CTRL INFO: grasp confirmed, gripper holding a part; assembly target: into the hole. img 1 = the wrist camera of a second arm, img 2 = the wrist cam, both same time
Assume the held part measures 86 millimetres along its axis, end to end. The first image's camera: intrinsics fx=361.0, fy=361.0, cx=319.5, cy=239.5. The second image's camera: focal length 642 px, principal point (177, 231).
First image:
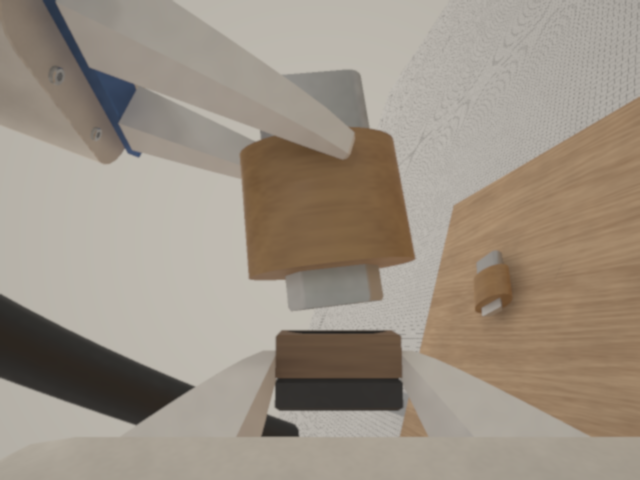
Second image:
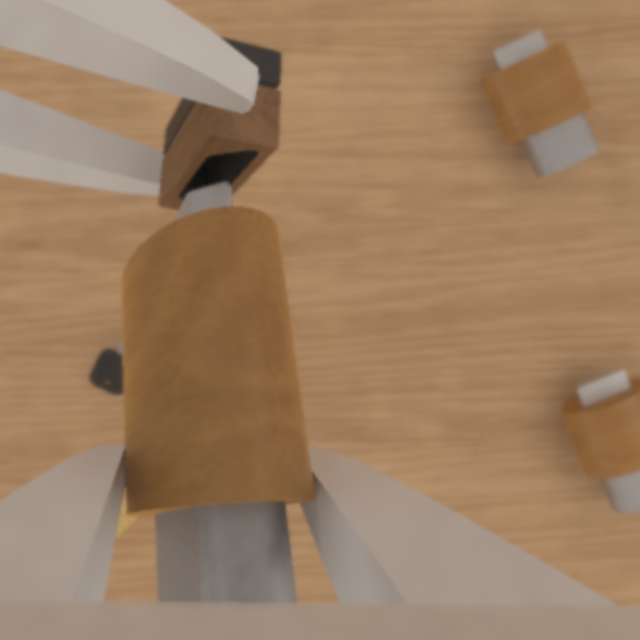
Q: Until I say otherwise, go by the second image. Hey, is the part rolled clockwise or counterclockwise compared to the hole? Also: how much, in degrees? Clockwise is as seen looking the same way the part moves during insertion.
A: Counterclockwise, 2°
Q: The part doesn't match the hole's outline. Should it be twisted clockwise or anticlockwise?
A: clockwise
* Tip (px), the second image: (191, 217)
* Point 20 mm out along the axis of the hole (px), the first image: (337, 274)
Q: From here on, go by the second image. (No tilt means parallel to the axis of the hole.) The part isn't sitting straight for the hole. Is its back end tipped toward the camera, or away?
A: Toward
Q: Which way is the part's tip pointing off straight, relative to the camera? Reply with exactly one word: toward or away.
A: away
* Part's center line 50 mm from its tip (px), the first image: (319, 169)
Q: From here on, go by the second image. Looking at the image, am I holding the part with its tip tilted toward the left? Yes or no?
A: Yes
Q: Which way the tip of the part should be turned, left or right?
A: It should be turned to the right.
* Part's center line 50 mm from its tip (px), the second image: (209, 460)
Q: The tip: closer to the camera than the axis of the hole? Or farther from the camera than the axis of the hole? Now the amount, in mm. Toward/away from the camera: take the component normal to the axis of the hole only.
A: Closer, 1.2 mm
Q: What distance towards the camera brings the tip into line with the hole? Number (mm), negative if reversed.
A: -1.2
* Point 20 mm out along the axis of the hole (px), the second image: (205, 266)
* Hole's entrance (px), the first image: (337, 332)
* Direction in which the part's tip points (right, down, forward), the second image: [-0.06, -0.90, 0.43]
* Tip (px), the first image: (337, 305)
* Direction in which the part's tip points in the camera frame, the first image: [0.12, 0.96, -0.23]
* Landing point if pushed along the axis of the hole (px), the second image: (194, 177)
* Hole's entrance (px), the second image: (211, 181)
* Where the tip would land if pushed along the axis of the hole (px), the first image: (337, 333)
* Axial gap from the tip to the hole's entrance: 9.4 mm
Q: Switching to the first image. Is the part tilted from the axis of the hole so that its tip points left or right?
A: Right
